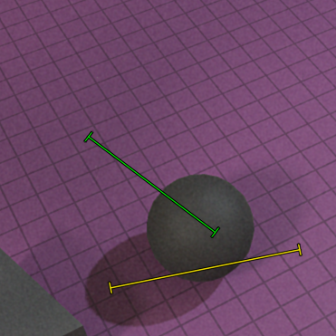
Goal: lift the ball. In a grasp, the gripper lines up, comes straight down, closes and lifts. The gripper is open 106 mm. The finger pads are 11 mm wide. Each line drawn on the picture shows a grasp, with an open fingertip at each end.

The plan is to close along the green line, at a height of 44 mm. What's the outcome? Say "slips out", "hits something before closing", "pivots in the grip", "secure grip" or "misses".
hits something before closing
